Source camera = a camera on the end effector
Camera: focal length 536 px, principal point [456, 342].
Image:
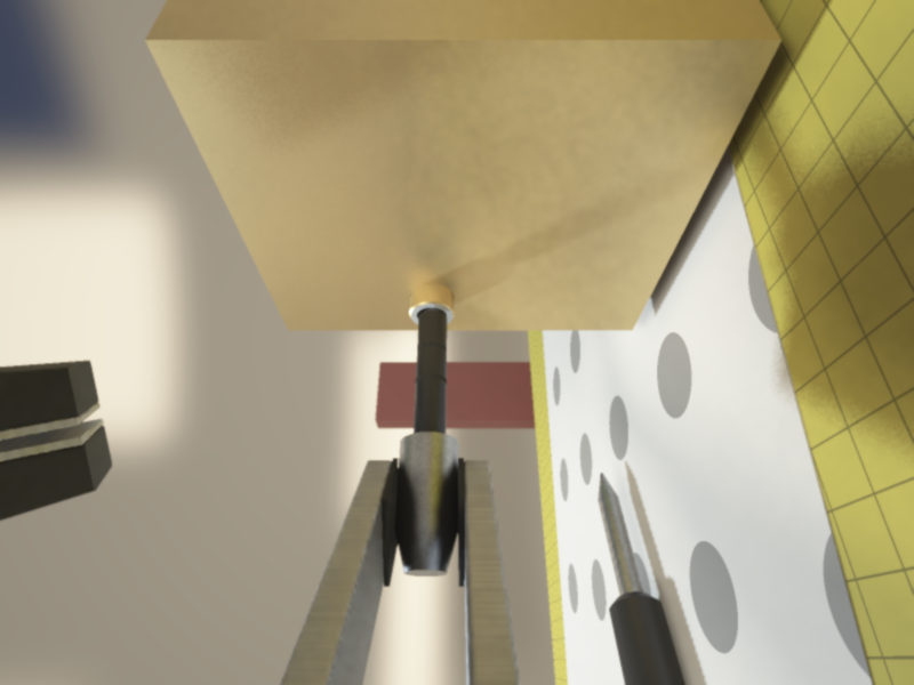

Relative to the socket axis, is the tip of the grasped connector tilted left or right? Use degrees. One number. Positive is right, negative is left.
0
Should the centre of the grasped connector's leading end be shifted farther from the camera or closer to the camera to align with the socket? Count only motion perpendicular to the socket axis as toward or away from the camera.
farther
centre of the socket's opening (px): [431, 316]
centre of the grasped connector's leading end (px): [432, 314]
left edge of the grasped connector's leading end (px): [422, 314]
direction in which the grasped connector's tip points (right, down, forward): [0.00, -0.85, 0.52]
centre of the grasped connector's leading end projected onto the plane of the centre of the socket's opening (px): [433, 310]
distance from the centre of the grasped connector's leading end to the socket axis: 2 mm
